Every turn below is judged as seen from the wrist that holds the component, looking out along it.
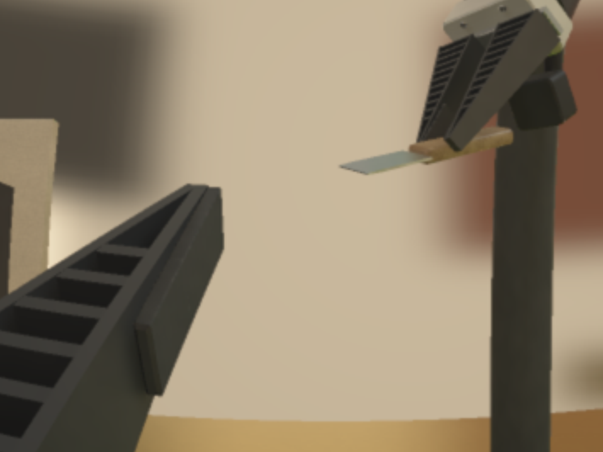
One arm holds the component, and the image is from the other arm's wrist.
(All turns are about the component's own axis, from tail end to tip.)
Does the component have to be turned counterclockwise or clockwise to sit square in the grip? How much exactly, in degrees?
19° clockwise
